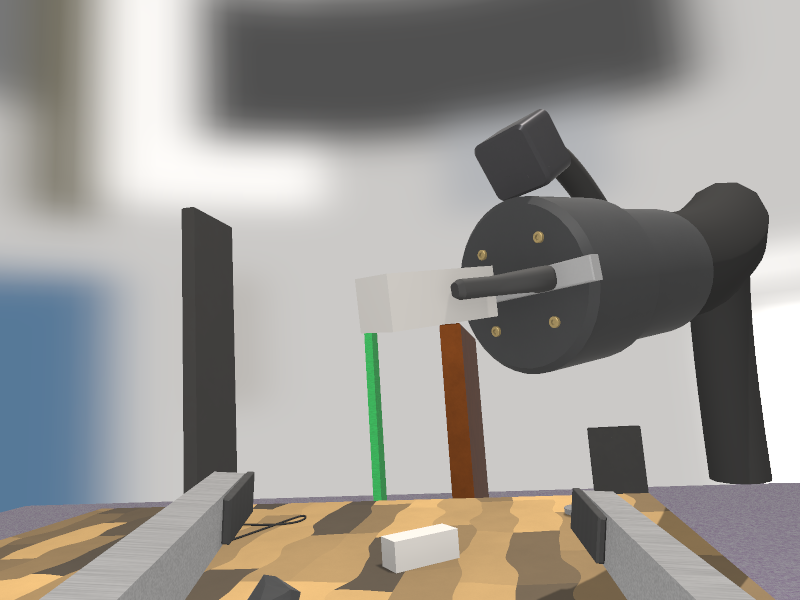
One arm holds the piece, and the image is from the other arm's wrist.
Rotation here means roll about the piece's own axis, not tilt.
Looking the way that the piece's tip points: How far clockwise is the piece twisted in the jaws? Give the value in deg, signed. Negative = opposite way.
-5
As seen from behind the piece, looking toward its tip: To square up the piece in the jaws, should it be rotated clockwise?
yes
